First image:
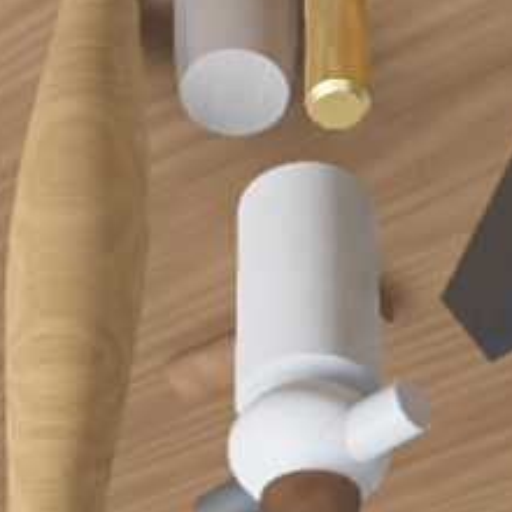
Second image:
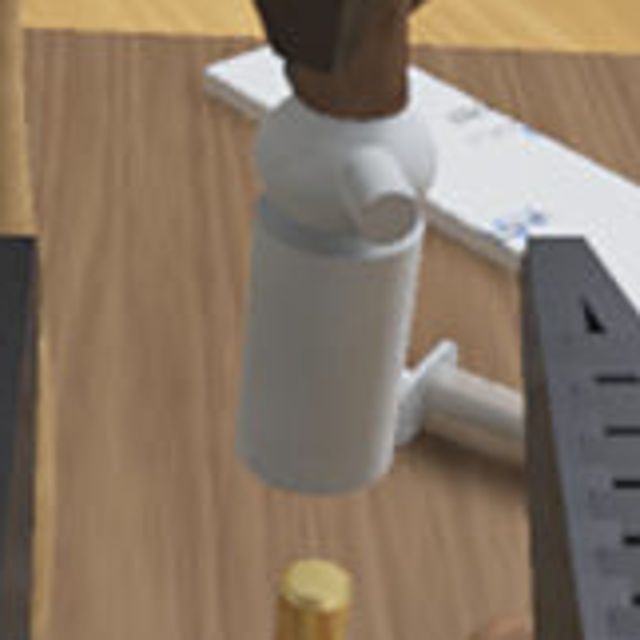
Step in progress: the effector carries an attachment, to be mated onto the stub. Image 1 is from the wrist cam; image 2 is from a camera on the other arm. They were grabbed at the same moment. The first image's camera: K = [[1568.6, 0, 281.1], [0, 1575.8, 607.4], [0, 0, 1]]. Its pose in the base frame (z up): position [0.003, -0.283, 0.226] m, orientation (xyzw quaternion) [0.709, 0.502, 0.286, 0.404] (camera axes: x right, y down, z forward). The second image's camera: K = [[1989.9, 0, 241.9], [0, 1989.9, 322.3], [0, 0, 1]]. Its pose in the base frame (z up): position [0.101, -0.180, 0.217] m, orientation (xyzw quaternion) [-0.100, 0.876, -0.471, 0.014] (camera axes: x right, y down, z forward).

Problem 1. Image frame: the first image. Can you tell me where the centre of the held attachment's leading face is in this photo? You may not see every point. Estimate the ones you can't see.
(306, 211)

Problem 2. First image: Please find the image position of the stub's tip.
(338, 109)

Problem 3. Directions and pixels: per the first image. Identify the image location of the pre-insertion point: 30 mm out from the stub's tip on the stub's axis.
(344, 335)

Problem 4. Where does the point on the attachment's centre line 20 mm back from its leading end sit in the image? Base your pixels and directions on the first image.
(308, 366)

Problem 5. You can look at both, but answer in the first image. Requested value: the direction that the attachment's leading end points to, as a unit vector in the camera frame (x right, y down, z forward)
[0.00, -0.86, 0.51]

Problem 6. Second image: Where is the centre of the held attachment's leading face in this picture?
(312, 449)

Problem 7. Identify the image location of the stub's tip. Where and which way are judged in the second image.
(316, 578)

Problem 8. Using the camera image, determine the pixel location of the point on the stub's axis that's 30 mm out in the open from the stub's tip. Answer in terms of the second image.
(350, 298)

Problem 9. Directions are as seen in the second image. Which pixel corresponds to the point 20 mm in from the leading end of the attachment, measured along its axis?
(334, 257)

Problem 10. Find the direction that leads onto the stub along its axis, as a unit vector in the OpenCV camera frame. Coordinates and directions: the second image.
[-0.07, 0.83, 0.56]

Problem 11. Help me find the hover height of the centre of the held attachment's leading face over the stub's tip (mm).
11.0

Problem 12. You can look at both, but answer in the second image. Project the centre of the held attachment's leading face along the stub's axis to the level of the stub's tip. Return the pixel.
(301, 545)

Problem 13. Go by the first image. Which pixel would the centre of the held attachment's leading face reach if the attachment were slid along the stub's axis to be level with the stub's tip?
(305, 134)

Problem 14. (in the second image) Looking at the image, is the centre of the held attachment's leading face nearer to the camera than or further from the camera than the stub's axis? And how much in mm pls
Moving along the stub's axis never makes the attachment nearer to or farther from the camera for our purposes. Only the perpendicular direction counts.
4.4 mm further

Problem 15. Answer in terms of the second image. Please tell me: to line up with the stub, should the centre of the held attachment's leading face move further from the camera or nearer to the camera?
nearer

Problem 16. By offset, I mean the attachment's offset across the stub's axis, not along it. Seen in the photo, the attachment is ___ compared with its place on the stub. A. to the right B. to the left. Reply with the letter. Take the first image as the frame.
B

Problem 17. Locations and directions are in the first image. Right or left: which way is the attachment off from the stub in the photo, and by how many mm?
Left, 3.4 mm
